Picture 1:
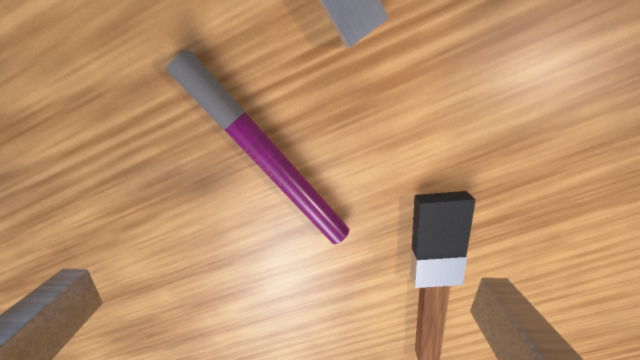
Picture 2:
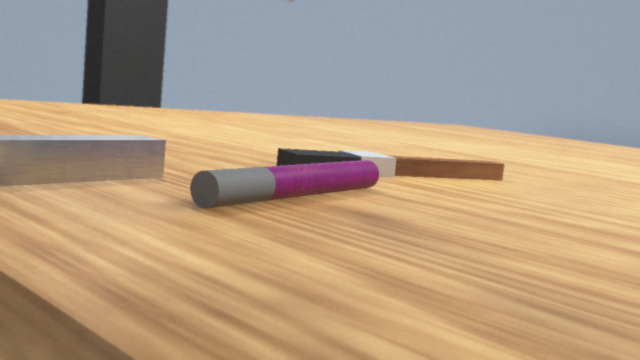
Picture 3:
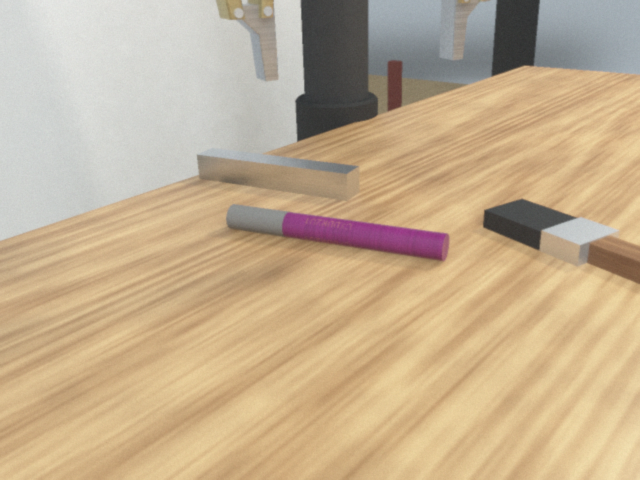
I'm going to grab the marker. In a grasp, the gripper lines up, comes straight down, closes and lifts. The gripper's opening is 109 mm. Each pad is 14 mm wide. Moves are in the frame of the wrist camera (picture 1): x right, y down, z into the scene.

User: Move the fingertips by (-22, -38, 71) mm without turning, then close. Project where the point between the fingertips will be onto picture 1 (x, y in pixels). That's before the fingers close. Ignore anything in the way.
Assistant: (261, 168)

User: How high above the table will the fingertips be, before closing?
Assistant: 23 mm

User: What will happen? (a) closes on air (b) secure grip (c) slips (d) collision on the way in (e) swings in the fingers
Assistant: a

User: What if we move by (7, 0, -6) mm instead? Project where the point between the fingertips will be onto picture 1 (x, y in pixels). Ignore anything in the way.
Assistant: (309, 299)

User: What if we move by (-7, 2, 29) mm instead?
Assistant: (277, 265)
